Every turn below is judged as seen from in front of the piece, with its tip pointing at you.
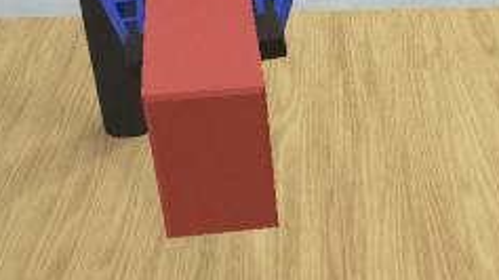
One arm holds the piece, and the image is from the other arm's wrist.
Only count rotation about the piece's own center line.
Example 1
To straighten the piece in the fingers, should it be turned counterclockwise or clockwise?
Counterclockwise
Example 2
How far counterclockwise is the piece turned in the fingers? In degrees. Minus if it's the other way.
-7
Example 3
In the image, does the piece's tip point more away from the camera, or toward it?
Toward
